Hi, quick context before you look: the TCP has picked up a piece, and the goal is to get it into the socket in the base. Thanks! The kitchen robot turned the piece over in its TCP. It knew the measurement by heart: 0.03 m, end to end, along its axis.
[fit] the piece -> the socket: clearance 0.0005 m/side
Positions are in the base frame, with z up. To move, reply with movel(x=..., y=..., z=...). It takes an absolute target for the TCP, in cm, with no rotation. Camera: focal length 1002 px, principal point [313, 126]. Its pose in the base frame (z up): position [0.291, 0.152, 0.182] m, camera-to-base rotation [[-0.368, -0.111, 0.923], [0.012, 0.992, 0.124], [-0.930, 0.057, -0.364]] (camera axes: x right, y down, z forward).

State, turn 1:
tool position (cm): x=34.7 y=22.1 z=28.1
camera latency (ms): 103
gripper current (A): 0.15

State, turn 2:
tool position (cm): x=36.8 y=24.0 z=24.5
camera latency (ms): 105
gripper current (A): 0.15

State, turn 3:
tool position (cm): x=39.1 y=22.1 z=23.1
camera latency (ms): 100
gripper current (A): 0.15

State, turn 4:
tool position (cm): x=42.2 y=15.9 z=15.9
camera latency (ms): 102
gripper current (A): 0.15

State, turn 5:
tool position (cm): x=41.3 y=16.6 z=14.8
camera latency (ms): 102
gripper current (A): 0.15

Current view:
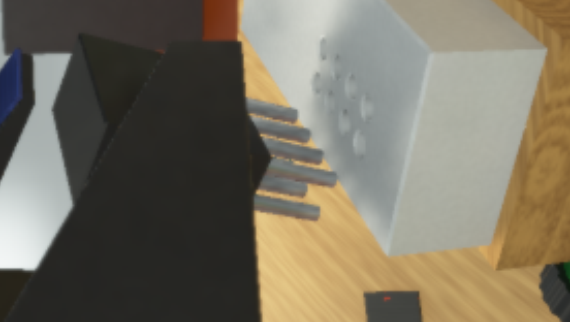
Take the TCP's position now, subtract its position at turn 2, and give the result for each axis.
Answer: x=4.5 y=-7.4 z=-9.7
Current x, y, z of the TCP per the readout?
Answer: x=41.3 y=16.6 z=14.8
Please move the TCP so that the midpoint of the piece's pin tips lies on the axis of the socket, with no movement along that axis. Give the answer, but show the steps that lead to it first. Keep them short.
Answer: Now at x=41.3 y=16.6 z=14.8
Move by x=-0.4 y=-0.9 z=0.0
x: 41.3 - 0.4 = 40.9
y: 16.6 - 0.9 = 15.7
z: 14.8 + 0.0 = 14.8
Answer: movel(x=40.9, y=15.7, z=14.8)
